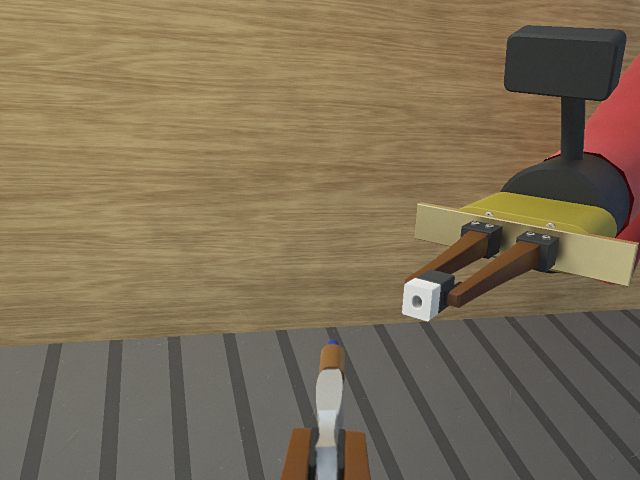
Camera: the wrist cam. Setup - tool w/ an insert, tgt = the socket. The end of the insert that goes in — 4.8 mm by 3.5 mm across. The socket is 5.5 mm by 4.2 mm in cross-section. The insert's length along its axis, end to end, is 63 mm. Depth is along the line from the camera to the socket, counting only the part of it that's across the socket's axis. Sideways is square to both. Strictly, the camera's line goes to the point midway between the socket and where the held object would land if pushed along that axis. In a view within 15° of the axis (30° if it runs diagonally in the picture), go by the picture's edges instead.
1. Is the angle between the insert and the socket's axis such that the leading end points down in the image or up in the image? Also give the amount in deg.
21° up

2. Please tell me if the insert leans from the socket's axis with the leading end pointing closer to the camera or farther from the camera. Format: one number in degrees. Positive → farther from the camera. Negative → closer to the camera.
25

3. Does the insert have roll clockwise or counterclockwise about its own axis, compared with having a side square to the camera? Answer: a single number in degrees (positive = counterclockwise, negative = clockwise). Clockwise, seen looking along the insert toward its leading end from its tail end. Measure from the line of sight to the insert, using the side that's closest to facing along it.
7

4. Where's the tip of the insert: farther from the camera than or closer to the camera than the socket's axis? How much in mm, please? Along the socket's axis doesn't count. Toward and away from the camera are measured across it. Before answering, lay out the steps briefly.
Leading end at [333, 345], socket at [416, 302]
Gap along the axis ≈ 49.5 mm
Pushed straight in, it lands at [401, 301]
Its miss has a component of 12.1 px farther from the camera
Scale that way ≈ 2.09 px/mm
Offset = 12.1 / 2.09 = 5.8 mm
So: 5.8 mm farther
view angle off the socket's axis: 33°
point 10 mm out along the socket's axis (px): [405, 310]
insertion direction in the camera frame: [0.58, -0.22, 0.79]
